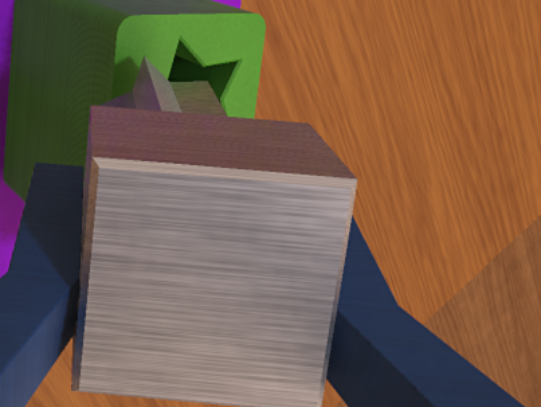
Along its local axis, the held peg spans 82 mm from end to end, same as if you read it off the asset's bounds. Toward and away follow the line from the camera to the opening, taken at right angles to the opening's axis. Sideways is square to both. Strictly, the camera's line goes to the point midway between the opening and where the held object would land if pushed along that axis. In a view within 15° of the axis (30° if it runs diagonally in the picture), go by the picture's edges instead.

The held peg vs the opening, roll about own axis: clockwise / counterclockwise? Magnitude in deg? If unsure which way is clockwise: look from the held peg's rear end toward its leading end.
0°

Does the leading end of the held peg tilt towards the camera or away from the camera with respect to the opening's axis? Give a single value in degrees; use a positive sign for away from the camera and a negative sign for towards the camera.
26

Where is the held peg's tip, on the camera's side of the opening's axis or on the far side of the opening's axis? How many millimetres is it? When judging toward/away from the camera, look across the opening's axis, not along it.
14.4 mm to the camera's side

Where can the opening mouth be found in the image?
(191, 102)

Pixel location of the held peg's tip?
(156, 110)

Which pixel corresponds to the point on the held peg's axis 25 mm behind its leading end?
(167, 147)

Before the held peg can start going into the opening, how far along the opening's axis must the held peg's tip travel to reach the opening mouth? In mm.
7.4 mm

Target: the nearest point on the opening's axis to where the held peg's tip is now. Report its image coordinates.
(209, 111)

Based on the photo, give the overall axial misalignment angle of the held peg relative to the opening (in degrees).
28
